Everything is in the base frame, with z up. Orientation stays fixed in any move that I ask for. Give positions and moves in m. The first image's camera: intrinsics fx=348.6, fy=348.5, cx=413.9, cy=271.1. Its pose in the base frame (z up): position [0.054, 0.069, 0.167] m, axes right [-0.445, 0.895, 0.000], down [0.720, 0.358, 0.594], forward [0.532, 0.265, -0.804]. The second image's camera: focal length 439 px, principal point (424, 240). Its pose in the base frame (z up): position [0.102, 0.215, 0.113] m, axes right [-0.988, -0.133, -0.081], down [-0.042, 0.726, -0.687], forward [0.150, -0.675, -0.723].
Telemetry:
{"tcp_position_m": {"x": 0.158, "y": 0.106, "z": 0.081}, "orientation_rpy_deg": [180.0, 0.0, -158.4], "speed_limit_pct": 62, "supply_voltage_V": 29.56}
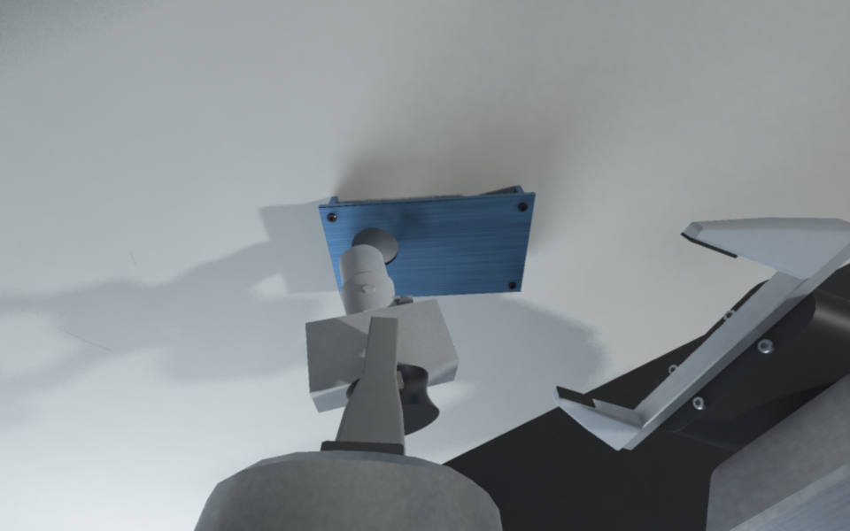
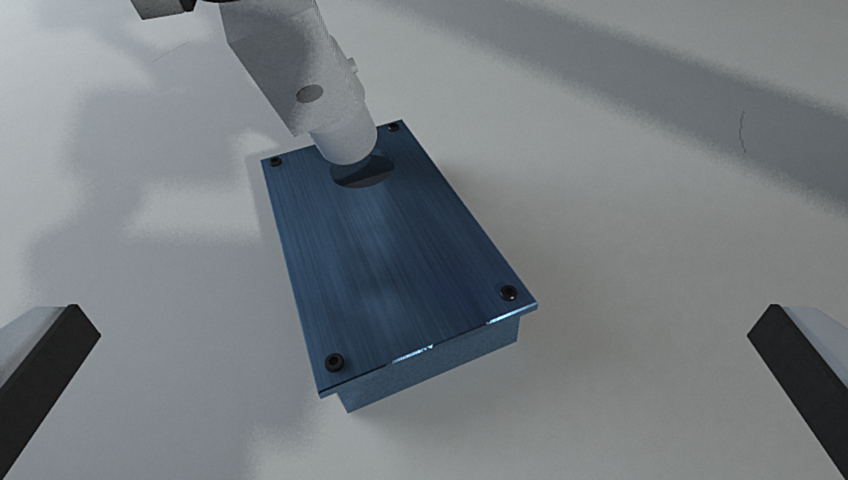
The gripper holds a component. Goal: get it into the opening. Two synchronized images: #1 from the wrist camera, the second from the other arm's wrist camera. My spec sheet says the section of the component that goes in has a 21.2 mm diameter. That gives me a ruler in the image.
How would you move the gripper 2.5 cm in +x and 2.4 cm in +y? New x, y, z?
{"x": 0.183, "y": 0.130, "z": 0.081}
